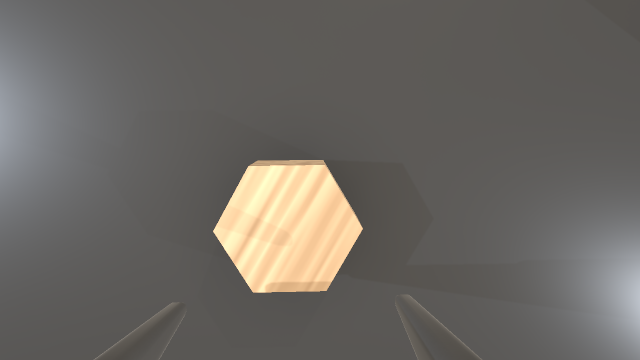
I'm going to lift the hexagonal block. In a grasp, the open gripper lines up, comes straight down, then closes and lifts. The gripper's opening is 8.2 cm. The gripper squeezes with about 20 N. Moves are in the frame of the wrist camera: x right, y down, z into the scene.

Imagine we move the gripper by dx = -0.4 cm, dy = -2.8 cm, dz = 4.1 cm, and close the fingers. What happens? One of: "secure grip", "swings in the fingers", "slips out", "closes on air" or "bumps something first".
secure grip

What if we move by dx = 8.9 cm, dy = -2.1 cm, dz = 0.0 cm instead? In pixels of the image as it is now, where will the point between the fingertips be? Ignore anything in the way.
[517, 250]

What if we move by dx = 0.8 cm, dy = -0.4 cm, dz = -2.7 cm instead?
[308, 319]

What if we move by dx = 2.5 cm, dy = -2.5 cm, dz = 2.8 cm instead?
[349, 232]
